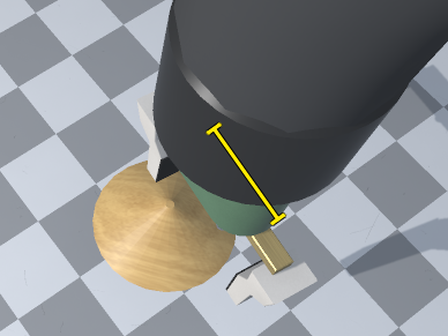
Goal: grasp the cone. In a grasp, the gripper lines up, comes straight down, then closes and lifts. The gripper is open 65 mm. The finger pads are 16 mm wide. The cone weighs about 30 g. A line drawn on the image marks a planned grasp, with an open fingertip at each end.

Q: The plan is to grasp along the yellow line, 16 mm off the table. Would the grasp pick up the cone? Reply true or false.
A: false
